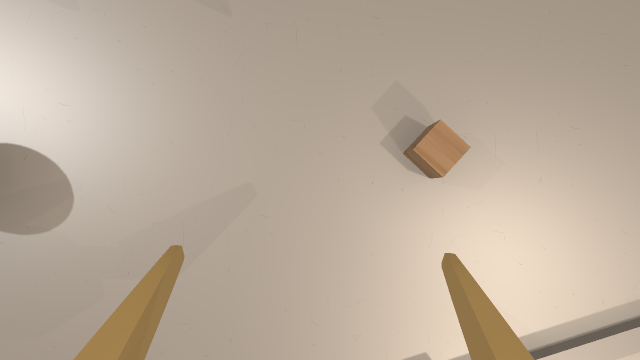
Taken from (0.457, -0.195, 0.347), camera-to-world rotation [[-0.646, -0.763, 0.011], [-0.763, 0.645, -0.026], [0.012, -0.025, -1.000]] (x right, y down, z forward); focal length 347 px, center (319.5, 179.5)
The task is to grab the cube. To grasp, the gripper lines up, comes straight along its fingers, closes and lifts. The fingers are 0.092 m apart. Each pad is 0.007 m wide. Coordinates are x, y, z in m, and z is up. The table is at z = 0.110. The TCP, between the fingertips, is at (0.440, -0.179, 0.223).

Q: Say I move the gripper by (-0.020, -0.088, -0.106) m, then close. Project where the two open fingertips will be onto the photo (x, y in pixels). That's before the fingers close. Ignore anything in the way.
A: (366, 158) and (503, 162)

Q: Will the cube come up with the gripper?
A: No

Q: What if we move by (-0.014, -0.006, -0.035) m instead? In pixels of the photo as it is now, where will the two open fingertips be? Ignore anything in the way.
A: (243, 252) and (446, 258)

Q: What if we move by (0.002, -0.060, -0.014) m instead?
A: (309, 142) and (539, 149)
